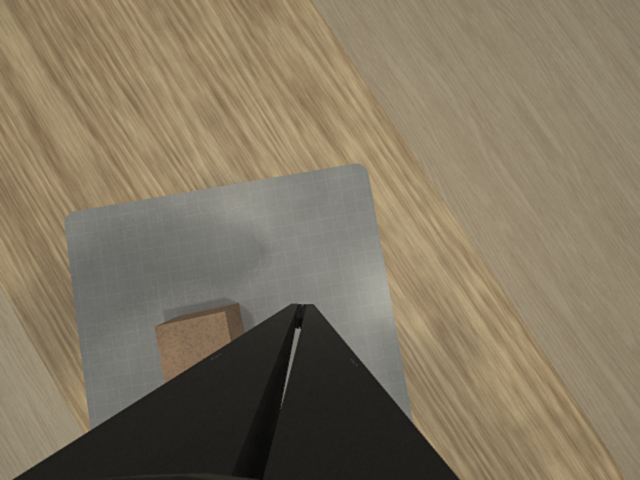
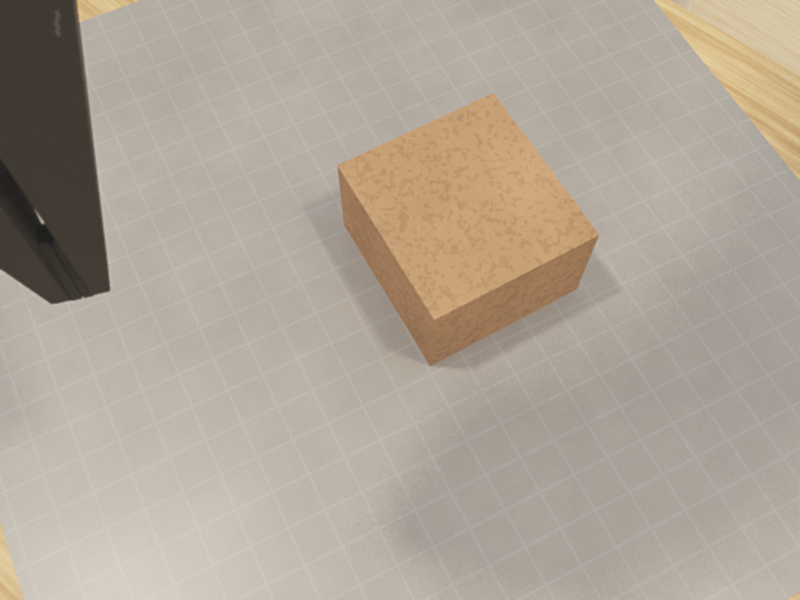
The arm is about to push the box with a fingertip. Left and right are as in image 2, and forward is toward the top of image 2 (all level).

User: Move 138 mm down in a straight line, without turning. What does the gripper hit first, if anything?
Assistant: Nothing
